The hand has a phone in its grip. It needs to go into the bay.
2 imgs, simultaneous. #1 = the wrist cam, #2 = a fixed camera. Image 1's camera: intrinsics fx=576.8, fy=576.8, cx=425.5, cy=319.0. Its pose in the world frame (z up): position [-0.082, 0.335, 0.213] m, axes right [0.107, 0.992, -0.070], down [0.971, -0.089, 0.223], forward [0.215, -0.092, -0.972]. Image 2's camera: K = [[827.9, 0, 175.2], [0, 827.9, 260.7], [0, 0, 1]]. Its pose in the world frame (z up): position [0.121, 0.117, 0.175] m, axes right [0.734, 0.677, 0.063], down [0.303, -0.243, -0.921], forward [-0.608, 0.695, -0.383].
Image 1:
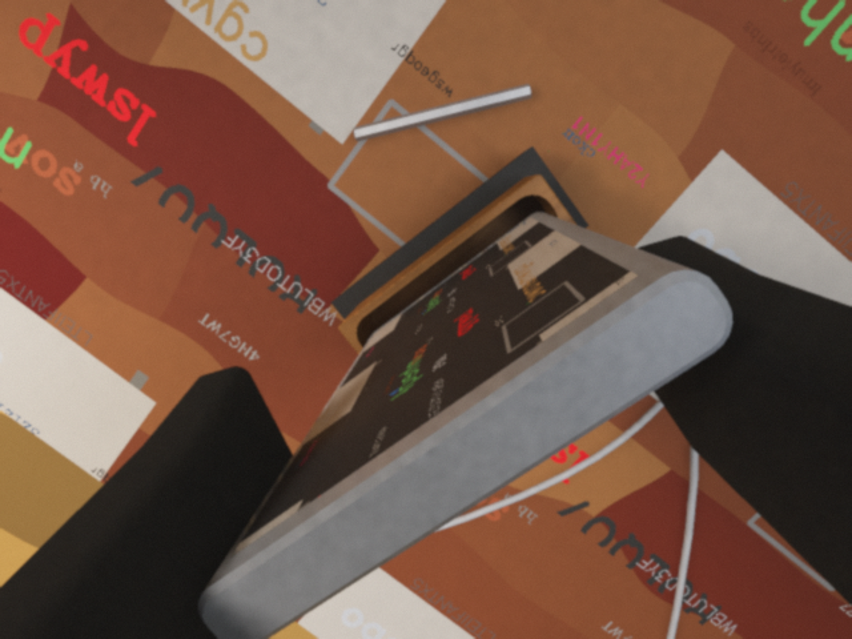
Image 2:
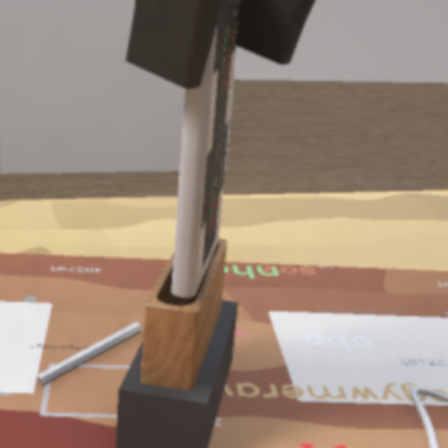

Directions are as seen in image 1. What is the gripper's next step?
It's lined up and straight, so guide it straight in.
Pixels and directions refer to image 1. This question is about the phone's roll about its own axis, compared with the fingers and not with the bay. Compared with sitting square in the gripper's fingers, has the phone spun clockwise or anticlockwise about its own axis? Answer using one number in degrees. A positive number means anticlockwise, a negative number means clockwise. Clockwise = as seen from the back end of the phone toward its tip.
20
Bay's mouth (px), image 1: (453,279)
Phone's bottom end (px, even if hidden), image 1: (459,286)
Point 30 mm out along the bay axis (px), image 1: (450,300)
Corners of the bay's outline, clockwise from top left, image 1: (348,328), (536,185), (566,227), (378,365)
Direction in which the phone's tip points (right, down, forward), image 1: [0.08, -0.23, 0.97]
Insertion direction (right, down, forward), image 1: [0.07, -0.22, 0.97]
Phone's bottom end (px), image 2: (197,264)
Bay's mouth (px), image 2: (190,268)
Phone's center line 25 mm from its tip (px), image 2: (202,199)
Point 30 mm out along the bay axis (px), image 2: (196,189)
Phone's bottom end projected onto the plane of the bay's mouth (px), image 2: (196,269)
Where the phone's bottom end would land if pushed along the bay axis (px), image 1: (459,285)
